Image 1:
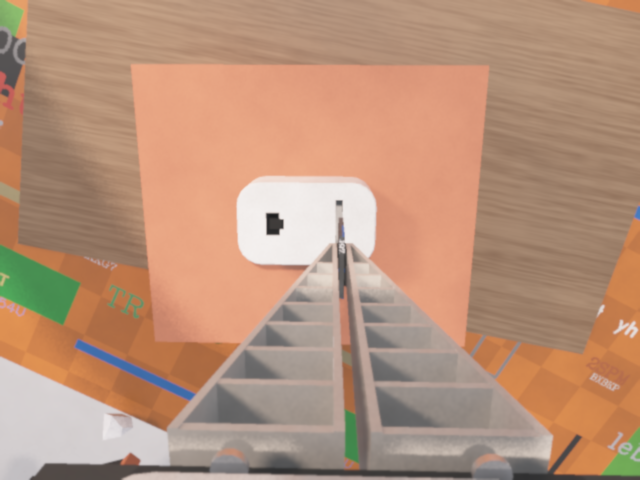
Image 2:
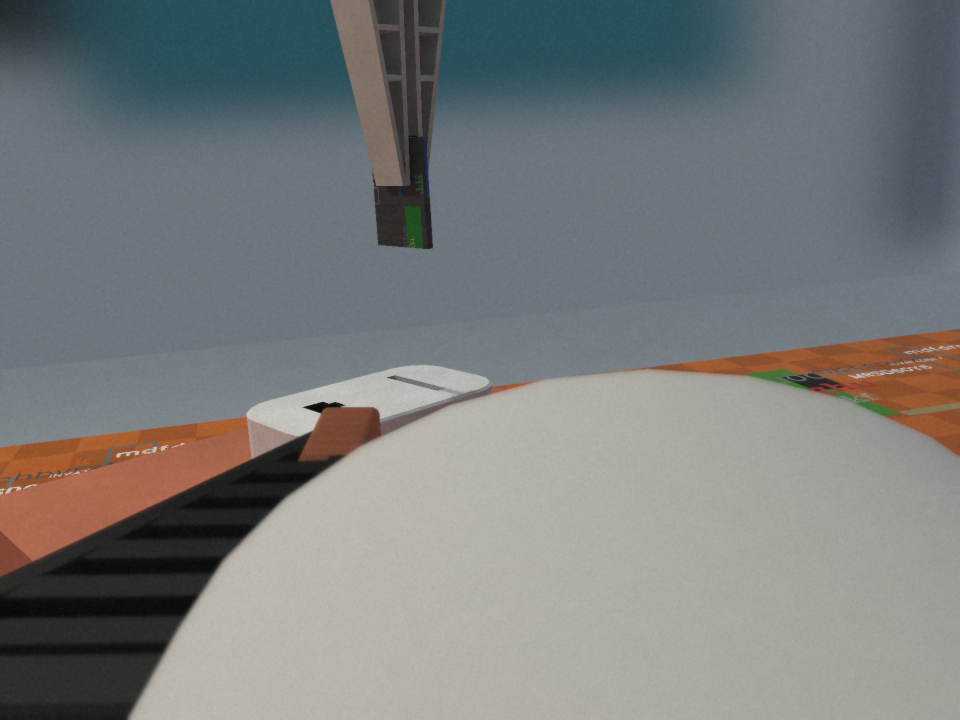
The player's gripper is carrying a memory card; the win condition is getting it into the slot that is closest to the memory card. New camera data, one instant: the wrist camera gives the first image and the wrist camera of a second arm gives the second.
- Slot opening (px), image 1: (338, 224)
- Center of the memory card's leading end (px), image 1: (340, 245)
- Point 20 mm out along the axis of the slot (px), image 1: (339, 234)
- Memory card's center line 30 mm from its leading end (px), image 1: (341, 266)
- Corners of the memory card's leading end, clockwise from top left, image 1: (338, 217), (343, 217), (342, 271), (337, 271)
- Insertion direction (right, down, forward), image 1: [0.02, -0.25, 0.97]
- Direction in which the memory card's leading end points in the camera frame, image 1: [0.03, -0.25, 0.97]
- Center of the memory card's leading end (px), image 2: (404, 246)
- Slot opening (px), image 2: (415, 382)
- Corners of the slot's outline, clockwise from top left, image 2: (386, 377), (395, 375), (446, 388), (437, 390)
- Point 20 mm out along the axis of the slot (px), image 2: (411, 320)
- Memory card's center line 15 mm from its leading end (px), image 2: (401, 196)
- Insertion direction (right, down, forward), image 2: [0.05, 0.97, 0.24]
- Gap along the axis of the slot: 43 mm
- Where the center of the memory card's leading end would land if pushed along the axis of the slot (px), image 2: (414, 382)
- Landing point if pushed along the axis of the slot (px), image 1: (338, 223)
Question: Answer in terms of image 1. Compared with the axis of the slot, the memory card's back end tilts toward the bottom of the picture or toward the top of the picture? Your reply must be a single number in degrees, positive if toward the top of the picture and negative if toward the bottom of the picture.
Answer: 0
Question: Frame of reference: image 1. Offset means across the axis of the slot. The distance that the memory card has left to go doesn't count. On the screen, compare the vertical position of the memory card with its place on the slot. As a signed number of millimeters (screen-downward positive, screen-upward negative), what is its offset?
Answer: -1 mm
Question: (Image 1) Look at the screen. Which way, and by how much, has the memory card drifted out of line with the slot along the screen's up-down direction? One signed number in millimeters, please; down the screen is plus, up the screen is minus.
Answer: -1 mm
